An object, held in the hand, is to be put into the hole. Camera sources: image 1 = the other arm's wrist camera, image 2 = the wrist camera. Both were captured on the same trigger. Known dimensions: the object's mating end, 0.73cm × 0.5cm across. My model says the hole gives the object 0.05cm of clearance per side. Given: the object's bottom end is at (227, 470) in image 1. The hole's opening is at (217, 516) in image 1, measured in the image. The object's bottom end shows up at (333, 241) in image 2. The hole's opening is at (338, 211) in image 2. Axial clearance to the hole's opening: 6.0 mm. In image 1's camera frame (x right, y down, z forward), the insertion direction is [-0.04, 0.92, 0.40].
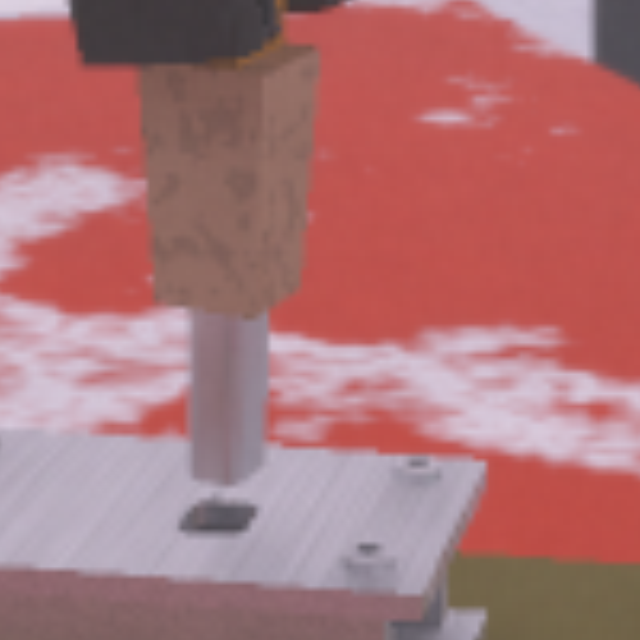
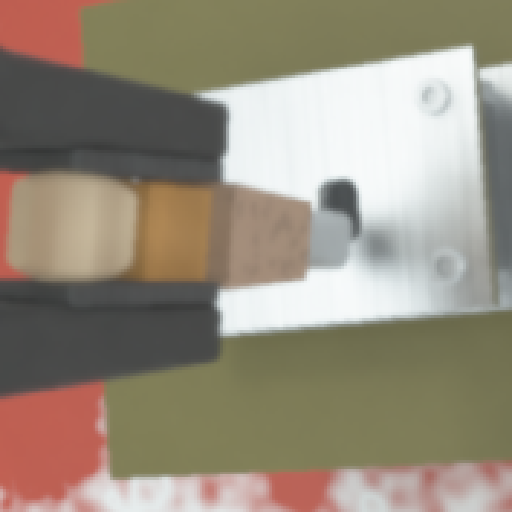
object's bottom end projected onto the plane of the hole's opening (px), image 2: (355, 242)
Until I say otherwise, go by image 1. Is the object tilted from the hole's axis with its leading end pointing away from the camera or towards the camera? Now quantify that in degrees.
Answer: away, 1°
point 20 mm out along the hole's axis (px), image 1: (210, 293)
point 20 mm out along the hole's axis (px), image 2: (259, 203)
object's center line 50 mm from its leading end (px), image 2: (108, 228)
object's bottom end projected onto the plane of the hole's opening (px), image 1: (230, 536)
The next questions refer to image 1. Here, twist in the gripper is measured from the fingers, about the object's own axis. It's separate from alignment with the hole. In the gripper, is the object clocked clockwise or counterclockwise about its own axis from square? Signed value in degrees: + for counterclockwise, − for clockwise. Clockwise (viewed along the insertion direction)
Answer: -2
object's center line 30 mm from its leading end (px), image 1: (230, 119)
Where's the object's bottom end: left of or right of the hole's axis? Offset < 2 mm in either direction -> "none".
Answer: none
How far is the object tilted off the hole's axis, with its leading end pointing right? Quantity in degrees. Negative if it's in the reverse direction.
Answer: -2
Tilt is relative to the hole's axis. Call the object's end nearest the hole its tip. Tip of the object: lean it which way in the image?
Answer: Right
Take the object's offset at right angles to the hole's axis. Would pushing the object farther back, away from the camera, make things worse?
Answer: No
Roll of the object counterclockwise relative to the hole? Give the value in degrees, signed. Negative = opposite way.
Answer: -10
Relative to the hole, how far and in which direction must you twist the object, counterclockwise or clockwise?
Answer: Twist it 10° counterclockwise.
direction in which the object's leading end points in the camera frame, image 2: [0.39, 0.03, 0.92]
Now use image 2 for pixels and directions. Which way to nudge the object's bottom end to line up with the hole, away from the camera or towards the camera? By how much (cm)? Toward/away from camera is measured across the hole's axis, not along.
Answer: away, 0.3 cm
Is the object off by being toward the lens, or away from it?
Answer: Toward the lens, 3 mm.
